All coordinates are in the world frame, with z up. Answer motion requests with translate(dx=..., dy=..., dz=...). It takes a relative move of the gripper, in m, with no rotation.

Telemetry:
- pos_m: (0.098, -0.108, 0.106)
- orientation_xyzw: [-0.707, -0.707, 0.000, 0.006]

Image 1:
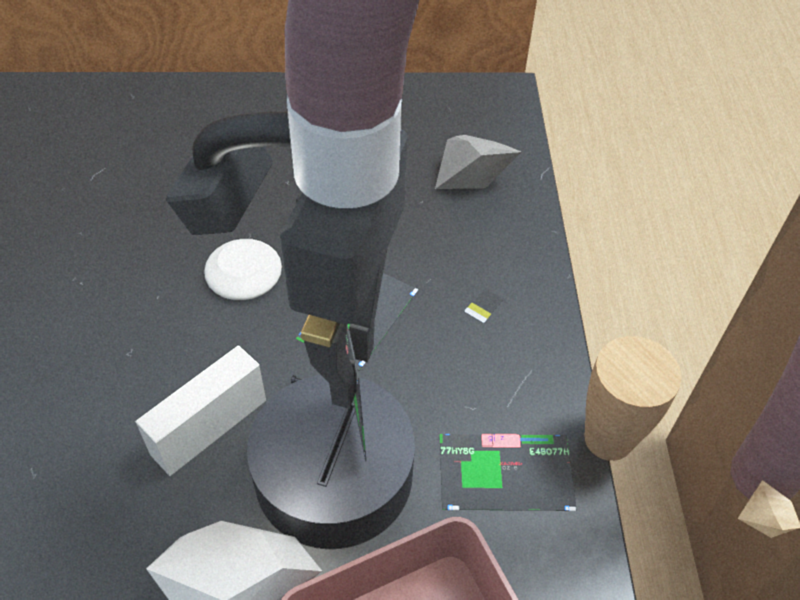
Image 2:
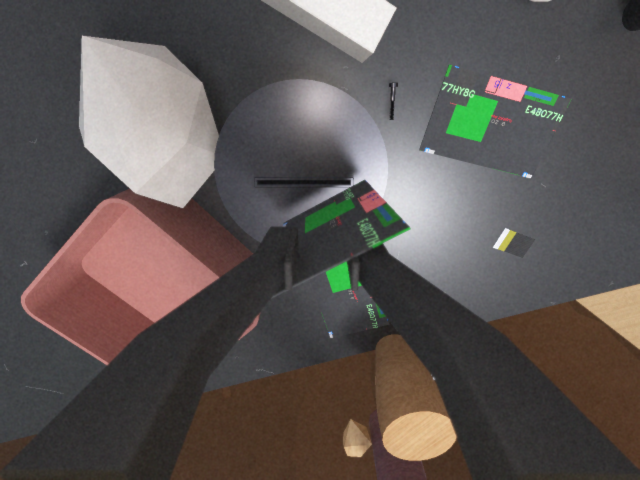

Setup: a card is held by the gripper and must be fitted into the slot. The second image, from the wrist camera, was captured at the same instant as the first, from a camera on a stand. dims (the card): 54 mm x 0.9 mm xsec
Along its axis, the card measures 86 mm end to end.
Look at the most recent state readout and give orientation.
[-0.707, -0.707, 0.000, 0.006]

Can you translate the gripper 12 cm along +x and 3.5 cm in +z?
translate(dx=0.120, dy=0.000, dz=0.035)
